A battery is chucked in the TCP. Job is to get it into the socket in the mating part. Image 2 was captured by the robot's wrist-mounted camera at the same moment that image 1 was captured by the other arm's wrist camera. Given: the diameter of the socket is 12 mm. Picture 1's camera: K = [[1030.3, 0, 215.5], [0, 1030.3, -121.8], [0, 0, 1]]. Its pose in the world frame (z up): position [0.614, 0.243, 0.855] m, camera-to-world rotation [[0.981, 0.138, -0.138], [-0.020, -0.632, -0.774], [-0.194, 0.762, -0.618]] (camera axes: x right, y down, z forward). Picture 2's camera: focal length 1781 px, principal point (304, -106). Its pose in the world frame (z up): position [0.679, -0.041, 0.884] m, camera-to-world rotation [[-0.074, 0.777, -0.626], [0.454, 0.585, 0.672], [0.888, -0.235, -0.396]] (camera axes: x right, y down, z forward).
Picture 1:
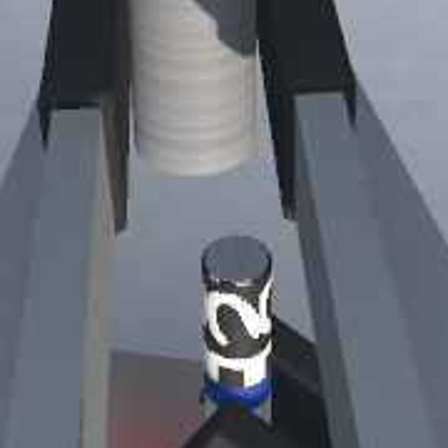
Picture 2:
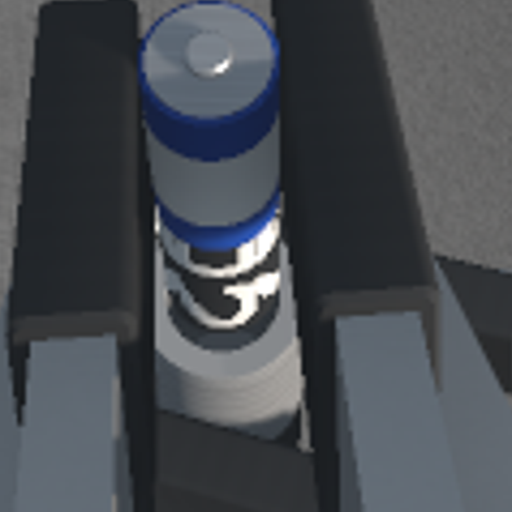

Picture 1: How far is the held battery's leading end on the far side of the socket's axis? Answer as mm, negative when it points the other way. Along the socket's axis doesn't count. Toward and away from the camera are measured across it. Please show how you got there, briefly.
Picture 1: tip at (236, 258), socket at (195, 136)
Picture 2: tip at (222, 281), socket at (222, 296)
Let g be the gap along the axis, d the offset away from picture 1's camera, and s the offset to the right in picture 1
s ≈ 5.7 mm
In picture 1 it looks 17.7 mm out along the axis: 0.81 g - 0.59 d + 0.01 s = 17.7
In picture 2 it looks 0.1 mm across the axis (right is positive): -0.94 d - 0.35 s = 0.1
Solving: g = 20.2 mm, d = -2.2 mm
Final answer: -2.2
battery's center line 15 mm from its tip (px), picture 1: (237, 334)
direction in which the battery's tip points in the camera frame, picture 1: [-0.01, -0.93, -0.37]
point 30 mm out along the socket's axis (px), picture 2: (215, 177)
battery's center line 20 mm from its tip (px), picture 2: (217, 193)
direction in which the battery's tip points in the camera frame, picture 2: [-0.01, 0.55, 0.83]
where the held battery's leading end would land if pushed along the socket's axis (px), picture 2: (227, 353)
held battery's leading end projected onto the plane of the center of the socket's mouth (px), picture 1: (235, 145)
